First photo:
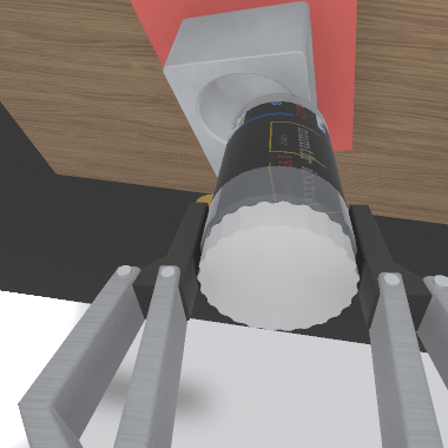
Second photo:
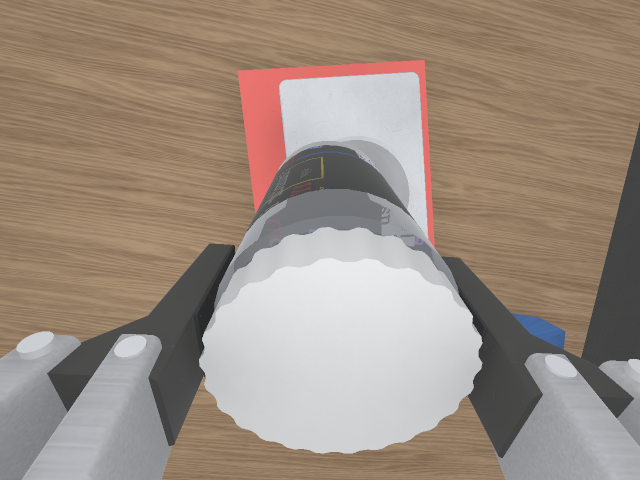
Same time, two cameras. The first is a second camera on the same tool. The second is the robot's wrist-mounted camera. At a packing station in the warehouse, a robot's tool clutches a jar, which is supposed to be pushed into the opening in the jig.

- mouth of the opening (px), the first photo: (248, 117)
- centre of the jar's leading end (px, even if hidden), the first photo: (278, 138)
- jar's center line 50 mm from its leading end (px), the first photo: (277, 185)
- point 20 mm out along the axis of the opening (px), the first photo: (244, 140)
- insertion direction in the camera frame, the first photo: [0.13, -0.84, 0.53]
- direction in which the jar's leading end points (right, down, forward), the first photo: [0.08, -0.58, 0.81]
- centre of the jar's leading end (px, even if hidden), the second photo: (327, 197)
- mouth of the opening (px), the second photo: (357, 195)
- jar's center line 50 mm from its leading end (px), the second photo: (330, 239)
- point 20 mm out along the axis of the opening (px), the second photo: (366, 193)
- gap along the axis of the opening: 20 mm
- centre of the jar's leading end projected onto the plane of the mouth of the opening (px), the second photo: (323, 198)
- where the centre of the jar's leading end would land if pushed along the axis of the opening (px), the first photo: (280, 115)
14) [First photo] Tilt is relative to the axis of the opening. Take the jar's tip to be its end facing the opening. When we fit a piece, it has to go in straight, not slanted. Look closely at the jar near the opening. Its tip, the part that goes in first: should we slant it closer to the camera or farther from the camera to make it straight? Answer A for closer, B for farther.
A
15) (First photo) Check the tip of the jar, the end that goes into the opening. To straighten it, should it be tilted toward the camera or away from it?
Toward the camera
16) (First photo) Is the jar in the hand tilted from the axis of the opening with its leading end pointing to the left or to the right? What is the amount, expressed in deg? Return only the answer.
left, 1°
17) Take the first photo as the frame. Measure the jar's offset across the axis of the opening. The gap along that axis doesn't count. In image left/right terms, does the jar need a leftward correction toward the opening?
Yes
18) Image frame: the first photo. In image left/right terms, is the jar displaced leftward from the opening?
No
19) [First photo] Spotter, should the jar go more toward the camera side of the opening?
No
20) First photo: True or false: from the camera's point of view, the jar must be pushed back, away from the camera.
True
